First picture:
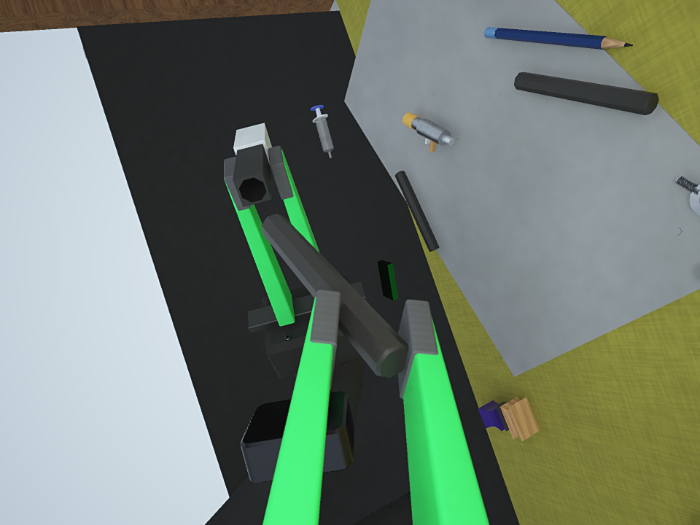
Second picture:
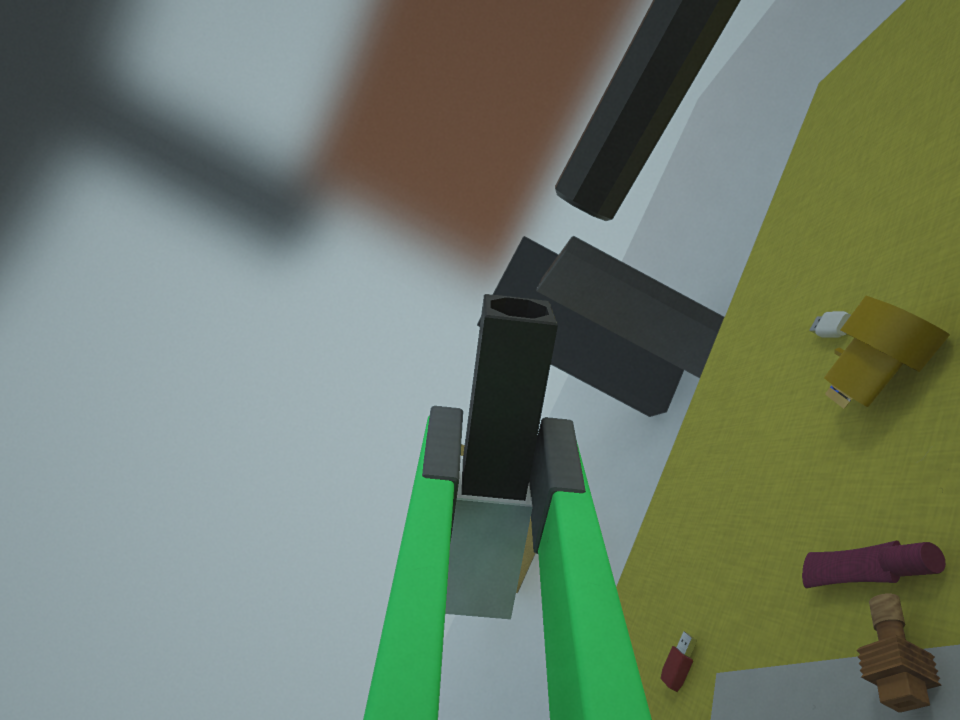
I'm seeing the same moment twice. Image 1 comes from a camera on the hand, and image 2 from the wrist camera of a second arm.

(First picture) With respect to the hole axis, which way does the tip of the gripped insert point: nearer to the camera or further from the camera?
further
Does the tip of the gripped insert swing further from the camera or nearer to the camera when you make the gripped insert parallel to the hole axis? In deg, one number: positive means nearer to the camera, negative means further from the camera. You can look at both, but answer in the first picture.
+3.6
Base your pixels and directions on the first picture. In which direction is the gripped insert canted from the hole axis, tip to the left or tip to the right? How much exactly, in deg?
left, 18.9°
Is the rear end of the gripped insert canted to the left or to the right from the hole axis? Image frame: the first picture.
right
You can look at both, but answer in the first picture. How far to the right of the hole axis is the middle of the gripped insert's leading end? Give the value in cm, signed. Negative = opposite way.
+0.93
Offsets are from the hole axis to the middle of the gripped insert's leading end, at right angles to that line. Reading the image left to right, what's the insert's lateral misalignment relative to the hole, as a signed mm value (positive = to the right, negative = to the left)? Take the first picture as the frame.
+9.3 mm
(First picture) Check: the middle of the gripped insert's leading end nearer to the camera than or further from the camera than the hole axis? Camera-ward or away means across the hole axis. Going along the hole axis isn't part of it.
further
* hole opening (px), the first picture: [252, 190]
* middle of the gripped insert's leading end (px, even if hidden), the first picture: [274, 225]
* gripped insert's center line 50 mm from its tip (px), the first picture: [324, 282]
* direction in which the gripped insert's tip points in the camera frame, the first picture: [-0.48, -0.46, 0.74]
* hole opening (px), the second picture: [519, 307]
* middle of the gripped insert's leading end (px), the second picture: [580, 206]
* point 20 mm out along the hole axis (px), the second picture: [534, 207]
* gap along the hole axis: 2.24 cm
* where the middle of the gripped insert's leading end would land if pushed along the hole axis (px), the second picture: [558, 326]
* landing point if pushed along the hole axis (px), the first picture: [272, 203]
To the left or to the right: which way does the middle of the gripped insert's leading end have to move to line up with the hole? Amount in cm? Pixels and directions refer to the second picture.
left, 0.82 cm
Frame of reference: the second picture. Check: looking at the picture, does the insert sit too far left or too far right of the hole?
Too far right
